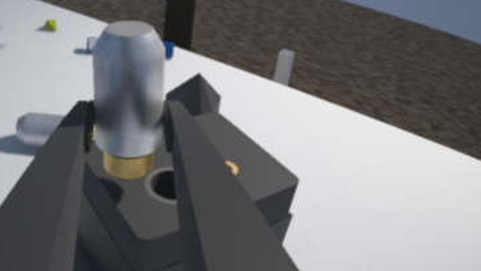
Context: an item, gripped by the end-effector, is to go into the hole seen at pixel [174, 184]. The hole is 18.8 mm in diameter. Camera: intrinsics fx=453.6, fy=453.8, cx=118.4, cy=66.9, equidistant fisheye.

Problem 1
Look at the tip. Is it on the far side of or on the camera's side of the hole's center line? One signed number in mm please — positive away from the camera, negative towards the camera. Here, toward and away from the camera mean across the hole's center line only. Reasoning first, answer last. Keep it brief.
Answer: Tip at (128, 170), hole at (174, 184)
Gap along the axis ≈ 8.0 mm
Pushed straight in, it lands at (127, 186)
Its miss has a component of 5.7 px towards the camera
Scale that way ≈ 1.63 px/mm
Offset = 5.7 / 1.63 = 3.5 mm
Final answer: -3.5
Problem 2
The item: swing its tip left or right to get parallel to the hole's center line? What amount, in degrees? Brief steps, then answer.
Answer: Tip at (128, 170)
50 mm back along its center line: (128, 44)
If it were straight, that would be at (136, 46)
The difference has a component of 7.6 px left
At about 3.07 px/mm, that's 7.6 / 3.07 = 2.5 mm
Its back end leans asin(2.5 / 50) = 3° that way, so its tip points right
Final answer: left, 3°
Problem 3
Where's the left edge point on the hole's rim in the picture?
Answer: (150, 182)
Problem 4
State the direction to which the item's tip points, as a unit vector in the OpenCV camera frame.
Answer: [0.01, 0.92, 0.39]
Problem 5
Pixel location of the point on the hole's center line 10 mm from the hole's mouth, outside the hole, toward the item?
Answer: (176, 164)
